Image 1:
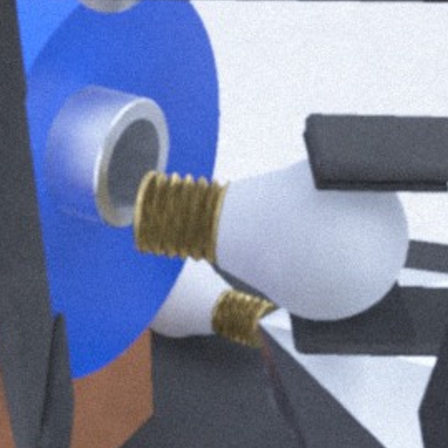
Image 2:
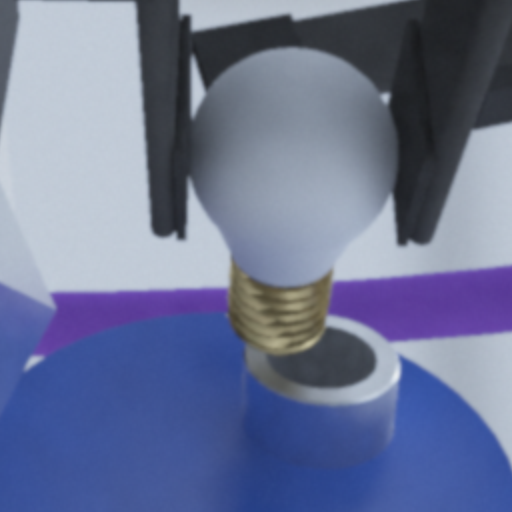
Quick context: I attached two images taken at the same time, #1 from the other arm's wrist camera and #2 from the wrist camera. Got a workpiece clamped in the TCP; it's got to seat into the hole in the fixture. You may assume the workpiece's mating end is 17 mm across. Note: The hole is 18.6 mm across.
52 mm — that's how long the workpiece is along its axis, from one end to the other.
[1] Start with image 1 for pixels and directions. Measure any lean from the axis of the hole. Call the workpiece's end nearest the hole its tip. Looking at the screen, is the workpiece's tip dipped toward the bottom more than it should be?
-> Yes
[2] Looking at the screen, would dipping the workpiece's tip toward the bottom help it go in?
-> No
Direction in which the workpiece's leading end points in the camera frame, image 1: [-0.96, -0.18, 0.23]
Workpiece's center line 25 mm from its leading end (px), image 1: [267, 230]
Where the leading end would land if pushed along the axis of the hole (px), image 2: [275, 342]
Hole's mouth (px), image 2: [321, 355]
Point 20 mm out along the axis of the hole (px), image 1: [220, 191]
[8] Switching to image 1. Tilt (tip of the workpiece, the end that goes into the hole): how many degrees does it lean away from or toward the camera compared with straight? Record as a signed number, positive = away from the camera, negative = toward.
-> -15°
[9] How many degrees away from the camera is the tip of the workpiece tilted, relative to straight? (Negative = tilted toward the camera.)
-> -15°
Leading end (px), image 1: [144, 211]
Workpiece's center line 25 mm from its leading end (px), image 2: [286, 209]
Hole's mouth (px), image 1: [134, 165]
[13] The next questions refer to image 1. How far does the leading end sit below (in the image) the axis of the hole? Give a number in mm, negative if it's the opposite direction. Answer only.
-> 8.1
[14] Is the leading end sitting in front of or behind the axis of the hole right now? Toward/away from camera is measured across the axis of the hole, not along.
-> Behind
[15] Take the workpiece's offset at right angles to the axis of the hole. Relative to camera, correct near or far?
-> Near
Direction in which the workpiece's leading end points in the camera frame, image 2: [-0.01, 0.79, 0.61]
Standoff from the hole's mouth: 4.8 mm
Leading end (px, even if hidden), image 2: [276, 317]
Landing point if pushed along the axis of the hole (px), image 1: [124, 205]
